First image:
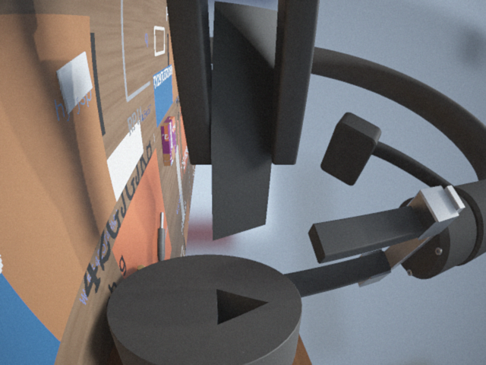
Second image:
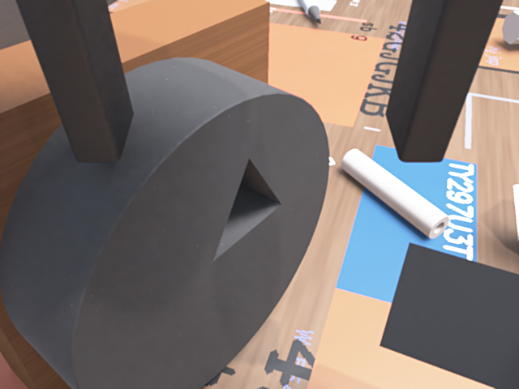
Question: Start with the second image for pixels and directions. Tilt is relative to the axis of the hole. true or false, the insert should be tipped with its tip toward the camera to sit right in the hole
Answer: false
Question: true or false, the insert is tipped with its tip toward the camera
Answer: true
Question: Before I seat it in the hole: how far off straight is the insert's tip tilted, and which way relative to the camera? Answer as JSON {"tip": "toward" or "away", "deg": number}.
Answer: {"tip": "toward", "deg": 9}
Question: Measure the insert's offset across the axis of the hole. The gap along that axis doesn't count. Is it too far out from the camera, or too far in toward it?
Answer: Too far out from the camera, 1.6 mm.
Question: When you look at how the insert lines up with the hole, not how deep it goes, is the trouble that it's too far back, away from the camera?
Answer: Yes
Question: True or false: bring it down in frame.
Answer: True
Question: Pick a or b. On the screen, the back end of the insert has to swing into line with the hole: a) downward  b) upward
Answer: a
